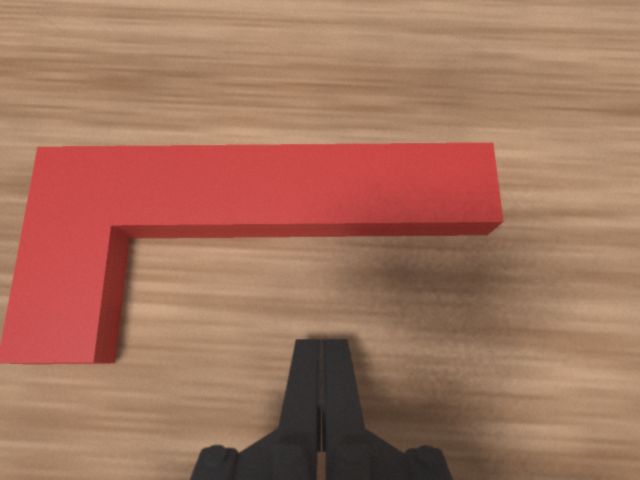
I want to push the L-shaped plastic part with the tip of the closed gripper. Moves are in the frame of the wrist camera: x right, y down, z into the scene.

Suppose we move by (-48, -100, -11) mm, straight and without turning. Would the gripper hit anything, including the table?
No.

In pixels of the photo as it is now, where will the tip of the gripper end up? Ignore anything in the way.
(150, 10)
